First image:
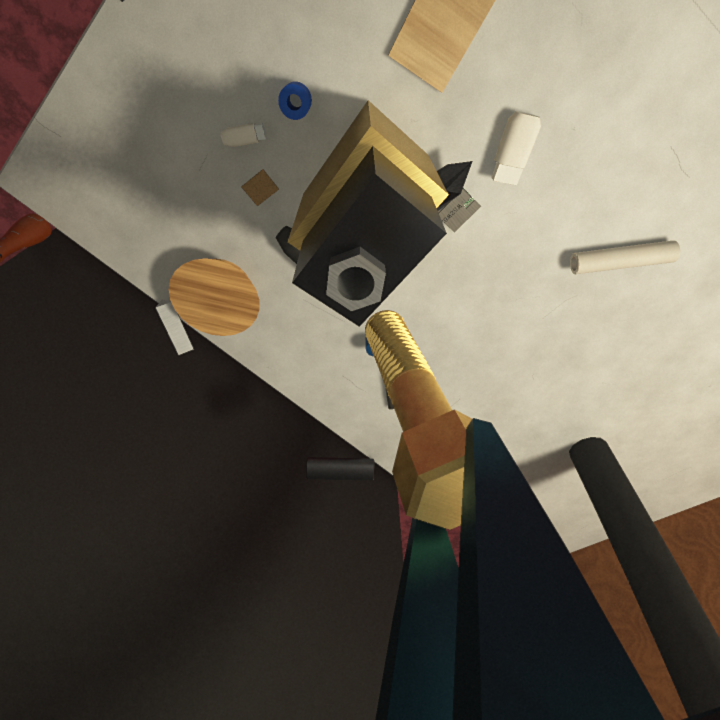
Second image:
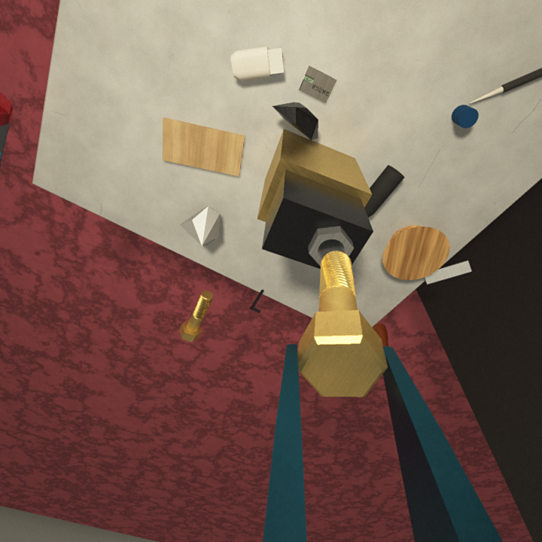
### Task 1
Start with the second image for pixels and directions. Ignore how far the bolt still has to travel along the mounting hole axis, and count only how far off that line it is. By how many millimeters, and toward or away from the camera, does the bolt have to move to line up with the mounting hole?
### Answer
14.2 mm away from the camera.
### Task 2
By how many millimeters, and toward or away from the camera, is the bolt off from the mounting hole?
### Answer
14.2 mm toward the camera.
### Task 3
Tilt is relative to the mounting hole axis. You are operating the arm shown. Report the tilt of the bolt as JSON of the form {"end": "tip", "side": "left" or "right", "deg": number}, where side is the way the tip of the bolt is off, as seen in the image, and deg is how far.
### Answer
{"end": "tip", "side": "right", "deg": 3}
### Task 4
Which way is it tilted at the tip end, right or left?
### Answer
right
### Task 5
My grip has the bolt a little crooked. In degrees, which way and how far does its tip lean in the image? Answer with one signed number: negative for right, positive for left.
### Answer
-3°
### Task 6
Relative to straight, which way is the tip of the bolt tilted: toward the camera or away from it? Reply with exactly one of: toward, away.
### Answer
away
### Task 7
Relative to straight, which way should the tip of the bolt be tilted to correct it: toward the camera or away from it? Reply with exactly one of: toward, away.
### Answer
toward
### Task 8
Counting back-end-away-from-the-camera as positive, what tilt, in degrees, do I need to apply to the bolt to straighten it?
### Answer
11 degrees
